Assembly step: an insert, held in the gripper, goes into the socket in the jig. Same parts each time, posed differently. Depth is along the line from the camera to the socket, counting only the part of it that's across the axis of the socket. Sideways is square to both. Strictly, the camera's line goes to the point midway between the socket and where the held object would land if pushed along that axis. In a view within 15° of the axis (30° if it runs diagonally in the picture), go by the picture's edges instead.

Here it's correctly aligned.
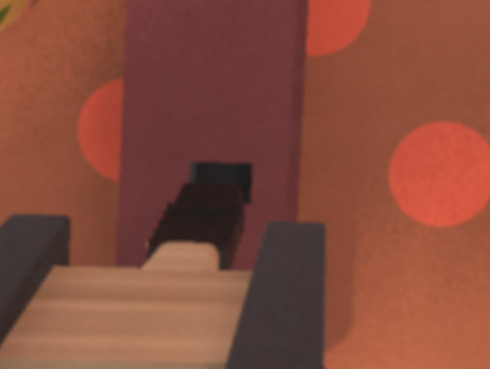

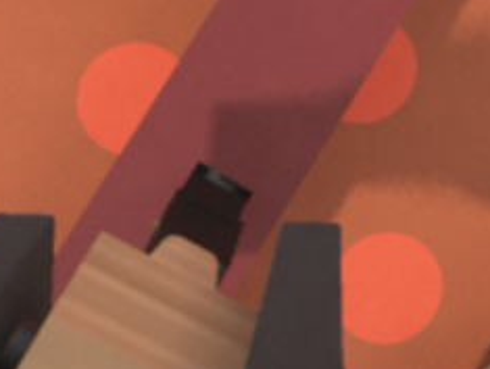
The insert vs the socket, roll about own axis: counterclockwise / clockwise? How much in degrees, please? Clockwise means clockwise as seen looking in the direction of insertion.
1.7° counterclockwise
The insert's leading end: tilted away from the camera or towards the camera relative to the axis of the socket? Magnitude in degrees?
5.2° towards
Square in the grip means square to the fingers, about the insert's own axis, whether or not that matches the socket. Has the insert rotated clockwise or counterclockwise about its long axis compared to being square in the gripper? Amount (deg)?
27.2° clockwise
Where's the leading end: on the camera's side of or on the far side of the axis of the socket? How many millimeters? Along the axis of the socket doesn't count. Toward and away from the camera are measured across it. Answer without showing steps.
0.1 mm to the camera's side

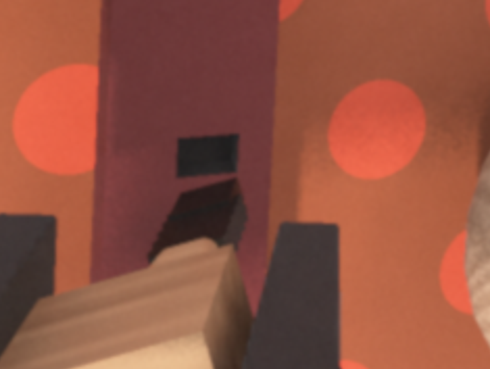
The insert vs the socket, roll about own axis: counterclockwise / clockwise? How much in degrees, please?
18.3° counterclockwise
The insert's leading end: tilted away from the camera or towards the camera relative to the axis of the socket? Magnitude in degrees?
7.2° away
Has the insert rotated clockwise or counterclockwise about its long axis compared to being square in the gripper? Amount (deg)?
18.3° counterclockwise
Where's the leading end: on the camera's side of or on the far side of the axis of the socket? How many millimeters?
2.2 mm to the far side

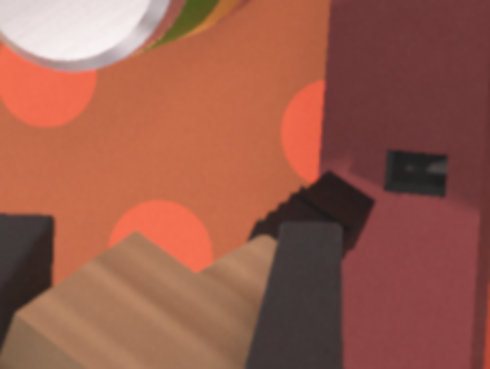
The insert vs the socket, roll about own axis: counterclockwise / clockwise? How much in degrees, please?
23.0° clockwise
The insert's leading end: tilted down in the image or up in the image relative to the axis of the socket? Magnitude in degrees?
9.0° up
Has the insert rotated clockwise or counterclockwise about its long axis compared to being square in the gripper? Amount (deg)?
20.4° clockwise
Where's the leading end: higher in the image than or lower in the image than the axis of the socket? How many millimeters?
2.0 mm lower

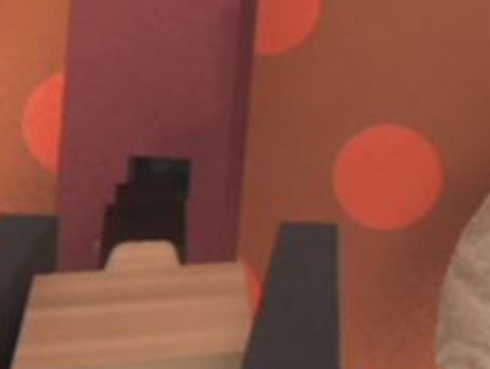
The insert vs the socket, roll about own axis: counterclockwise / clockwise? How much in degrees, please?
1.9° counterclockwise
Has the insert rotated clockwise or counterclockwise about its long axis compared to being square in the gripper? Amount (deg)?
0.1° clockwise
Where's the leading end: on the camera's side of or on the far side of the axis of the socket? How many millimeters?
0.0 mm

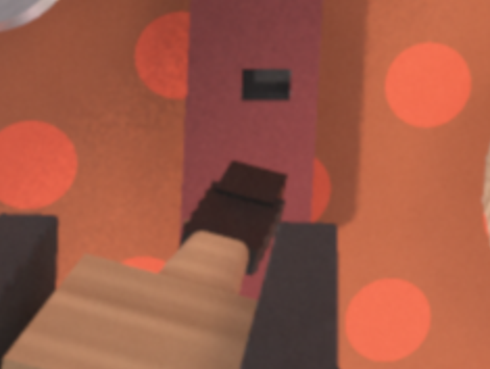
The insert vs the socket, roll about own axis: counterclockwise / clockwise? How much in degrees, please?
10.4° clockwise
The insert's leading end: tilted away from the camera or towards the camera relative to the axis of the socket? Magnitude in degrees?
6.6° towards
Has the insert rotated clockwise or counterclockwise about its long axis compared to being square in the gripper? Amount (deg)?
10.3° clockwise
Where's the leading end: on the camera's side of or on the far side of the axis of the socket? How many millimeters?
2.9 mm to the camera's side

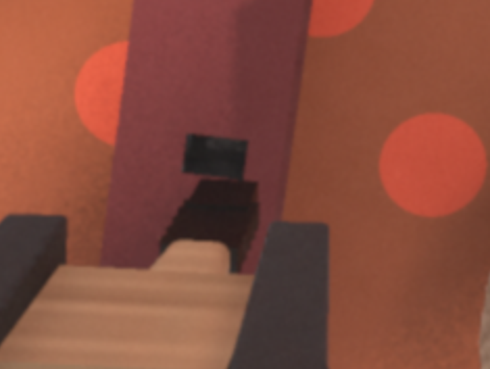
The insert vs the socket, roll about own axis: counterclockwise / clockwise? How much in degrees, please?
5.0° counterclockwise
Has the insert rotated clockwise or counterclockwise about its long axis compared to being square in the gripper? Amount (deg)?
0.0°
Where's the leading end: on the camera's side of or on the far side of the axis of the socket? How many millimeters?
1.4 mm to the far side

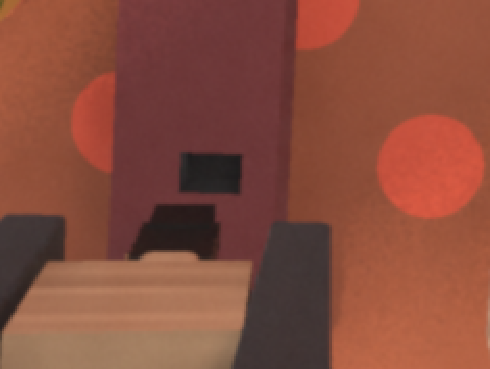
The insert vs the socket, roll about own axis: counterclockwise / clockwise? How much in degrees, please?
0.0°
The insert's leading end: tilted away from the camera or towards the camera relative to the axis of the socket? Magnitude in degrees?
7.0° away
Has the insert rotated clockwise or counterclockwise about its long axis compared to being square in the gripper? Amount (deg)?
0.2° counterclockwise
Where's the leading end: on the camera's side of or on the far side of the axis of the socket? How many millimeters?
3.7 mm to the far side
